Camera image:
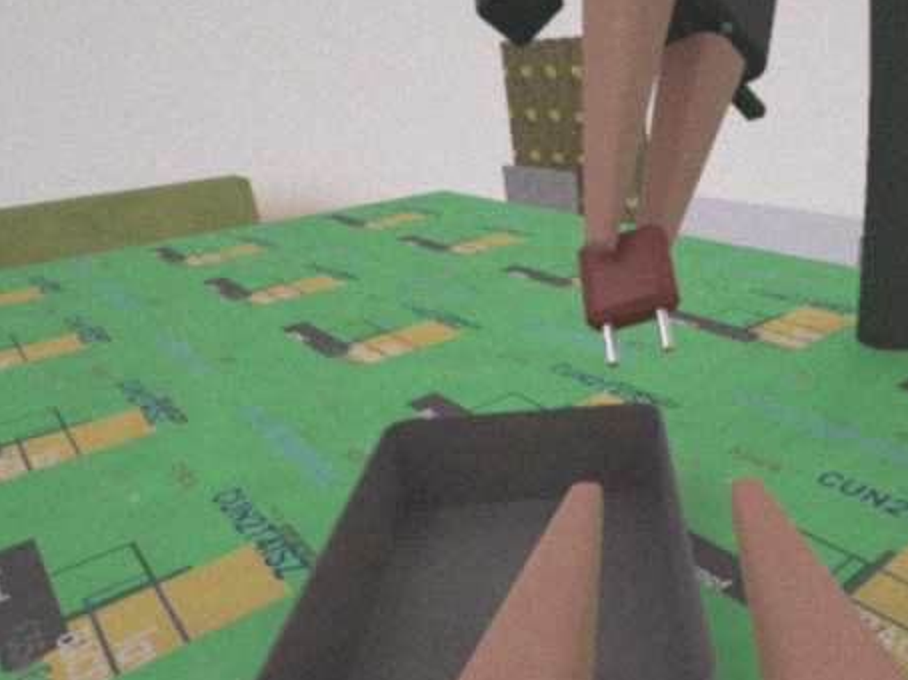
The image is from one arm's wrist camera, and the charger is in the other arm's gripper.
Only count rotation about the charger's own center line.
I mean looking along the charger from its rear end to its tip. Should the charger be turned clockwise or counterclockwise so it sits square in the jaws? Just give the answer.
clockwise

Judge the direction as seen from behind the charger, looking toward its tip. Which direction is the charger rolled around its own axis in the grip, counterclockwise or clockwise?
counterclockwise

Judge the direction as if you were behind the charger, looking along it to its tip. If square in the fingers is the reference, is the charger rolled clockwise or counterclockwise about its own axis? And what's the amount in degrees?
counterclockwise, 22 deg

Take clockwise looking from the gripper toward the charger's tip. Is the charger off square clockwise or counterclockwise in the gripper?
counterclockwise
